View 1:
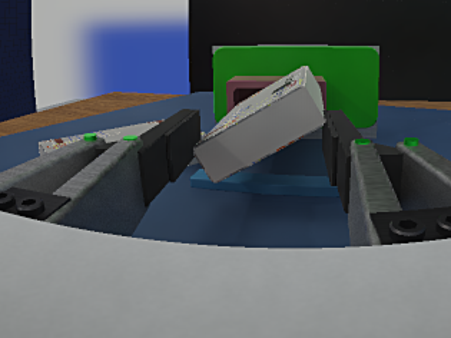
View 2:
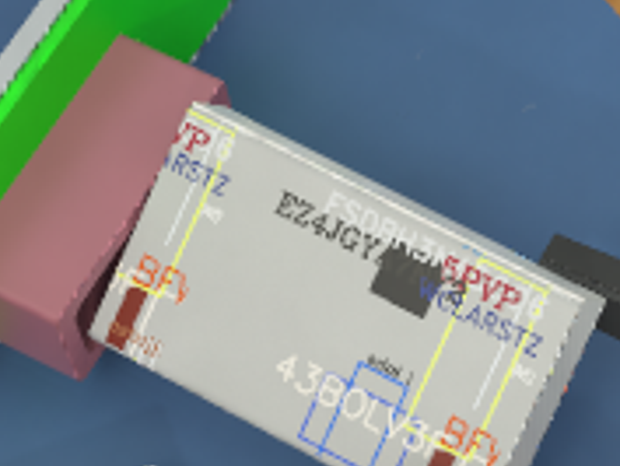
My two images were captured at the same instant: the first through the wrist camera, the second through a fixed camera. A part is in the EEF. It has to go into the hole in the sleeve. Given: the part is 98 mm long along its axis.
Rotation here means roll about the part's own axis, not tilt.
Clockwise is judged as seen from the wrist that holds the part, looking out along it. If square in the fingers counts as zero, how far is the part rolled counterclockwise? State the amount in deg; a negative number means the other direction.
+30
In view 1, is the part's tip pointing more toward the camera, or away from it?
away
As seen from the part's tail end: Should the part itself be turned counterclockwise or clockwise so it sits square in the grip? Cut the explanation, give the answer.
clockwise
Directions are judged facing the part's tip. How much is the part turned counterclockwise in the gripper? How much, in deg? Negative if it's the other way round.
-30
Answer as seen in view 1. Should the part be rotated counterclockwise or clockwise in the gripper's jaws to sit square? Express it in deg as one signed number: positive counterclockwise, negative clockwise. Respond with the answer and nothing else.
-30
